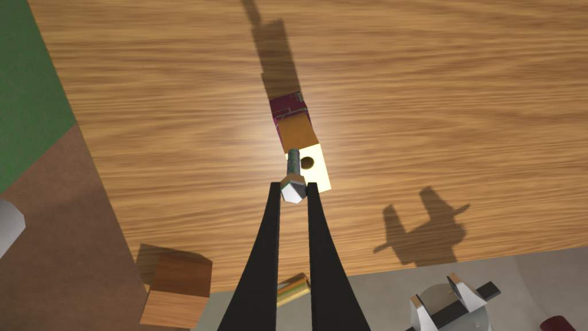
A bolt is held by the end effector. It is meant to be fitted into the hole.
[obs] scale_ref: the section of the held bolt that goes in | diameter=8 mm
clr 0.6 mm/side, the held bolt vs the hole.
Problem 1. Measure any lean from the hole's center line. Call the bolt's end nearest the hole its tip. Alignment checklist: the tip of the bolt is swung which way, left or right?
right

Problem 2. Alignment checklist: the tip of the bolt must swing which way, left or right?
left

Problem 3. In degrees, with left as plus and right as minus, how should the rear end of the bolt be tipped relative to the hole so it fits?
-7°

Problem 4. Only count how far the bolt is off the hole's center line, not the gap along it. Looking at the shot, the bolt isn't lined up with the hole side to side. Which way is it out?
Left

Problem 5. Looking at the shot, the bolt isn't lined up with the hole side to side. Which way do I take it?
Right

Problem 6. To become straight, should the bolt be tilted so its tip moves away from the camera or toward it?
It should be tilted so its tip moves toward the camera.

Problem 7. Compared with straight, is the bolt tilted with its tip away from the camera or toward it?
It's tilted with its tip away from the camera.

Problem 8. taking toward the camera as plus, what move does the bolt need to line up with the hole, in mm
-12.0 mm

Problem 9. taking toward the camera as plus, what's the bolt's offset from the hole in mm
+12.0 mm
